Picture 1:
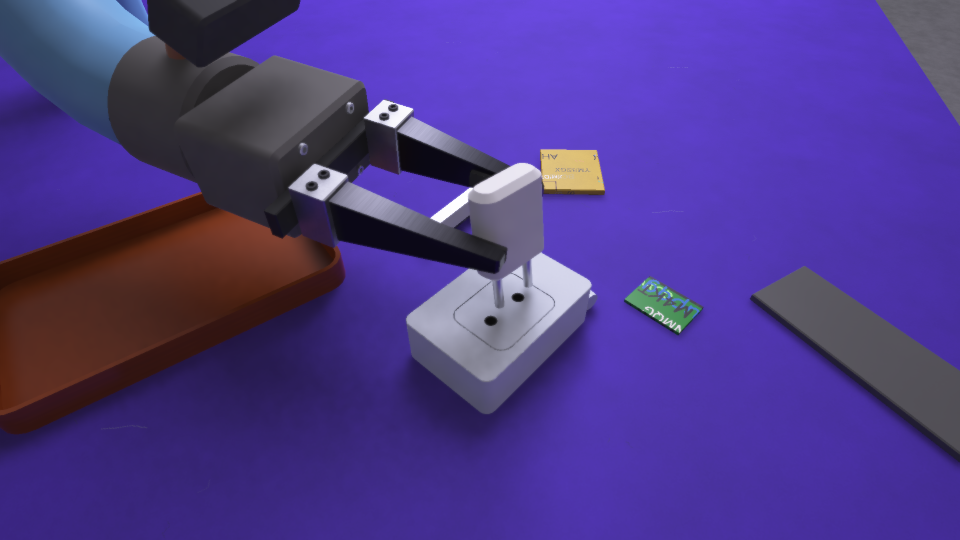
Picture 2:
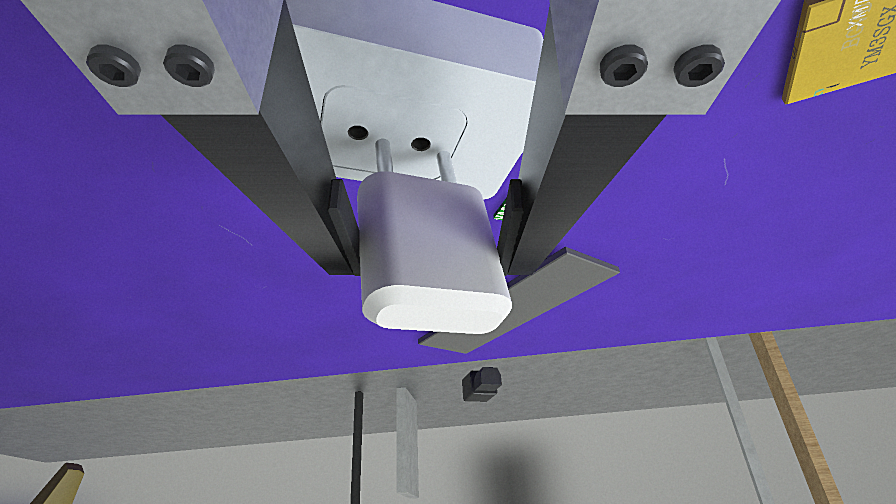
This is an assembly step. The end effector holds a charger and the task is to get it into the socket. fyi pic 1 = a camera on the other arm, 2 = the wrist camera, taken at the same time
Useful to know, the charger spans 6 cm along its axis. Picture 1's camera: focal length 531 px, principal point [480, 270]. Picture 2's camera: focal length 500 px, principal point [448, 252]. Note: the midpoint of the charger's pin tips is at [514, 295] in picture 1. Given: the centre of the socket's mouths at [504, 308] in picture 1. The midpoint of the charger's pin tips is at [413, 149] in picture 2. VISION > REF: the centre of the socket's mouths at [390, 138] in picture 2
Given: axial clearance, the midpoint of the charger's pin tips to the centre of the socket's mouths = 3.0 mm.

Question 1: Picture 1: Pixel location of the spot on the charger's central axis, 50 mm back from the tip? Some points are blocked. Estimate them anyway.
[506, 199]
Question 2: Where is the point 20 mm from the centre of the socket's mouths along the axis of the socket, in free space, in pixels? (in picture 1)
[505, 278]
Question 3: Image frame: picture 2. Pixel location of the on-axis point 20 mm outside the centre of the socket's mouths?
[389, 191]
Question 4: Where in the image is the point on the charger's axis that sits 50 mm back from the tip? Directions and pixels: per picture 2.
[435, 284]
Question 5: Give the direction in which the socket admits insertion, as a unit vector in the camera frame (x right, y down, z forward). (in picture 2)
[-0.06, -0.85, 0.52]
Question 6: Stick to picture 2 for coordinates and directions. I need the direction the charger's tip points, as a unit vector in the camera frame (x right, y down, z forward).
[-0.15, -0.76, 0.63]
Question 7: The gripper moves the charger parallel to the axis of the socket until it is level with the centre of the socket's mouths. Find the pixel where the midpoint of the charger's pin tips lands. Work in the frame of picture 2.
[413, 142]
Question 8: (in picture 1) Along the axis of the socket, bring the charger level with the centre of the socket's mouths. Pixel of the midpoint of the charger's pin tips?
[514, 299]
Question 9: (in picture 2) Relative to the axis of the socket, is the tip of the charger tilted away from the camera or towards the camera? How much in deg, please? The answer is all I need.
away, 9°
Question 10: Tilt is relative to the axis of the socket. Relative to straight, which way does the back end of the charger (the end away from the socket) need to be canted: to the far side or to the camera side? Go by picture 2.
Far side
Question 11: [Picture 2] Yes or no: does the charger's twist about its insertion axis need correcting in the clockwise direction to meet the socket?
No
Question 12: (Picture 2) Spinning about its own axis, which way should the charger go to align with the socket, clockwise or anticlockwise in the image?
It should go anticlockwise.
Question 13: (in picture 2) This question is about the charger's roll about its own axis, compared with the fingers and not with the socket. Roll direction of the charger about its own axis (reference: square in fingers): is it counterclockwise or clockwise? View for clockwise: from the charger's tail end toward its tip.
clockwise
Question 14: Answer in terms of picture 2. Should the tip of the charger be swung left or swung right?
It should be swung right.
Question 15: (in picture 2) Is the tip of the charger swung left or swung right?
It's swung left.
